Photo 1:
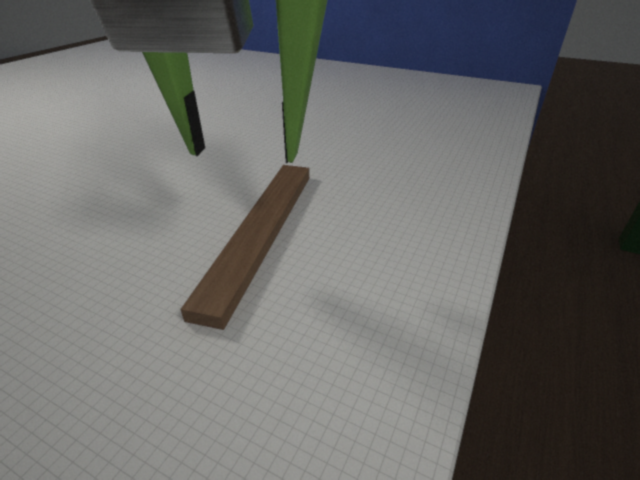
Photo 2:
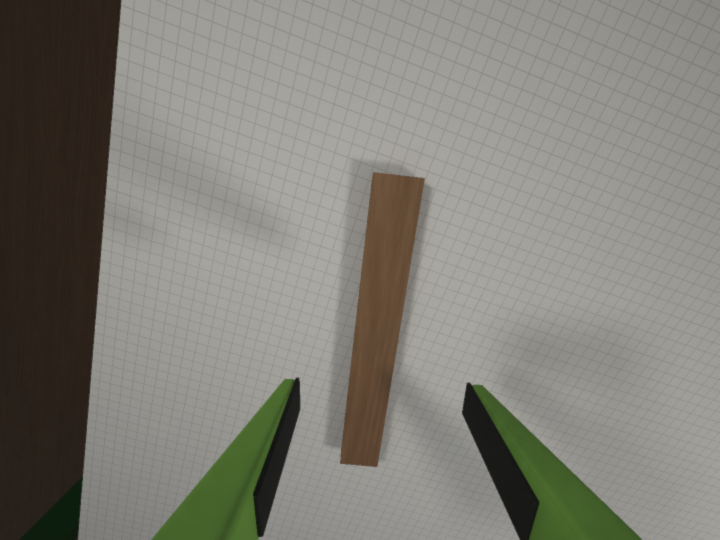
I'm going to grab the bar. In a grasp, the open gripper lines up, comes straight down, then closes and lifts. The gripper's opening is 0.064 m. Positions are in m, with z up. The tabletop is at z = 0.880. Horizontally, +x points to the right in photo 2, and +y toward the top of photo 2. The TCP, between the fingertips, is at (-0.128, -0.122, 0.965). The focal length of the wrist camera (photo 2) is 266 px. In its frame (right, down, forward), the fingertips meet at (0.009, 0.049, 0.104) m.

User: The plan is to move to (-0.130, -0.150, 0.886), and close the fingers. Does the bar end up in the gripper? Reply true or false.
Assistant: true

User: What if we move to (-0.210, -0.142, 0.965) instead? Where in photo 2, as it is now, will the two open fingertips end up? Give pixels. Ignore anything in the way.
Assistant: (106, 431) and (260, 436)

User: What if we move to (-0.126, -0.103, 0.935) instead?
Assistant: (317, 315) and (450, 319)
